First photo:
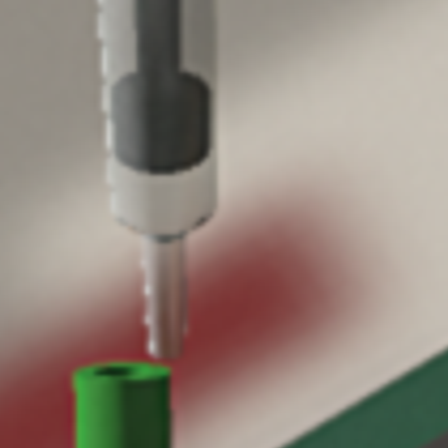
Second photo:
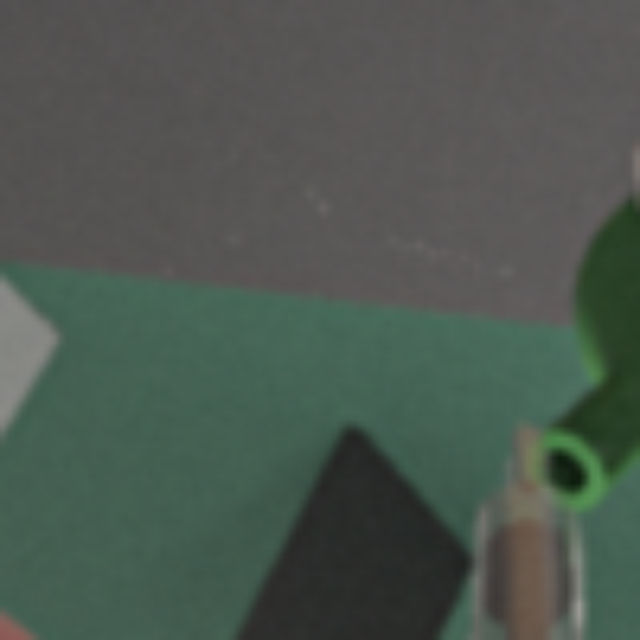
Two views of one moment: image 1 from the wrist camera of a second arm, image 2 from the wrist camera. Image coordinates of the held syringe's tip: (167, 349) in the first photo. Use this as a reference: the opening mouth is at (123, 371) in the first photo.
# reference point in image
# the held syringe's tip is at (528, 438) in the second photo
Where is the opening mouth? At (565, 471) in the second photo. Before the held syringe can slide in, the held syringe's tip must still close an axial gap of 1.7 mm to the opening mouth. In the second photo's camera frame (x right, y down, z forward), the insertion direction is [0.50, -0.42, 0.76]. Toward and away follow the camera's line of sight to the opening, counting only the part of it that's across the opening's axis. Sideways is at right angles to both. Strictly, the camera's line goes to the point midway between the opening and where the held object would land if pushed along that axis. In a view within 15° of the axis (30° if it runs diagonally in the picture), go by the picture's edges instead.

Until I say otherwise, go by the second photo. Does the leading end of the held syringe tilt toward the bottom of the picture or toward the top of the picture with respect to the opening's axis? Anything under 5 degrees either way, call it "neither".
Up
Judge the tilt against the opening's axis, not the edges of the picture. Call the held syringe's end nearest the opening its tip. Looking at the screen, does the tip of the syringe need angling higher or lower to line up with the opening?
Lower
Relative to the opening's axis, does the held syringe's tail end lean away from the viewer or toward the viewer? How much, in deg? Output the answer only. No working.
24 degrees toward
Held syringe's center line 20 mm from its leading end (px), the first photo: (163, 195)
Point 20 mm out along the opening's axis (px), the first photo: (118, 181)
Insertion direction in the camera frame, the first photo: [0.01, 0.99, 0.16]
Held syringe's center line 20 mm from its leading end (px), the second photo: (527, 531)
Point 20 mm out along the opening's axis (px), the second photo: (469, 562)
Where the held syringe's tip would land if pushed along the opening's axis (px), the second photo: (536, 431)
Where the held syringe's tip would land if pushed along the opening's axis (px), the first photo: (167, 365)
